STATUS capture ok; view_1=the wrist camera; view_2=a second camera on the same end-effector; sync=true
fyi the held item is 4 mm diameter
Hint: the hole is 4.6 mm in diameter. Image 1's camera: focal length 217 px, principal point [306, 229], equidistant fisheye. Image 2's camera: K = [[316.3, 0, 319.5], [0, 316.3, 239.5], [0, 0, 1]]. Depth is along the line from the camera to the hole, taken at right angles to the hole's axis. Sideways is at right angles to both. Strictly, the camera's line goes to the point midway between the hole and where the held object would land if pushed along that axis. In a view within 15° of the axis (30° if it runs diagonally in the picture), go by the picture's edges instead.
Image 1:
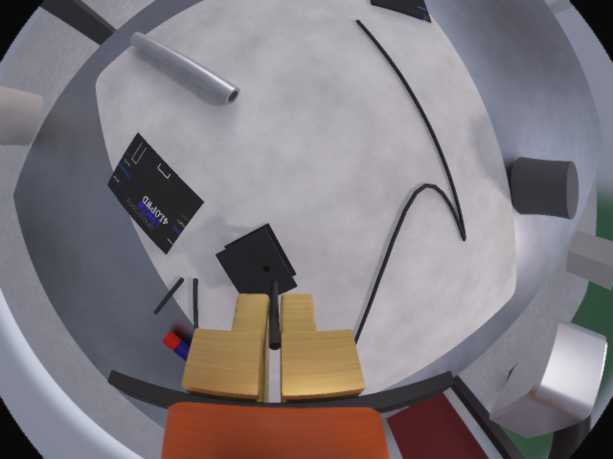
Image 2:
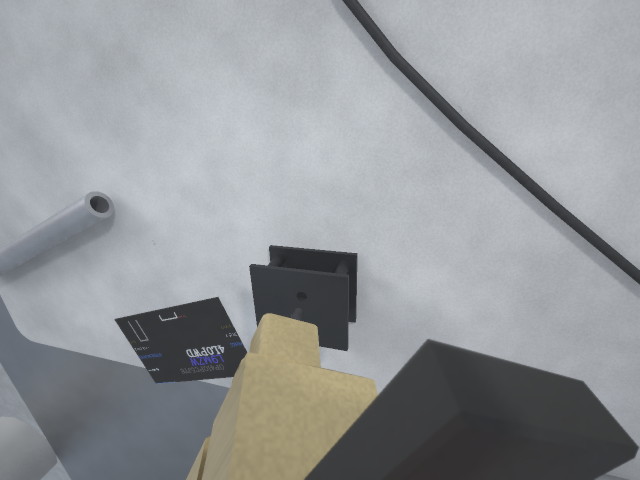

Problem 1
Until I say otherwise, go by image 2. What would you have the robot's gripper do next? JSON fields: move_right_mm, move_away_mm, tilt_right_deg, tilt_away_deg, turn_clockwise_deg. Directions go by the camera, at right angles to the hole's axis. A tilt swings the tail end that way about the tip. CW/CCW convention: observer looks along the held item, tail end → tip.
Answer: {"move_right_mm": -2.2, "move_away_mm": 5.5, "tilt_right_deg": 0, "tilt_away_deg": 3, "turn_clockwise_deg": 0}
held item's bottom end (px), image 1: [274, 283]
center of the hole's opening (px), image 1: [266, 269]
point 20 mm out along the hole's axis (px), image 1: [262, 283]
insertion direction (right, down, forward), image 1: [-0.08, -0.19, 0.98]
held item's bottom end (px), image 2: [299, 312]
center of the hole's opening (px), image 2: [301, 296]
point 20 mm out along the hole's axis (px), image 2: [283, 327]
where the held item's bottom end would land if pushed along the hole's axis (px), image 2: [311, 289]
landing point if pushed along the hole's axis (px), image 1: [275, 272]
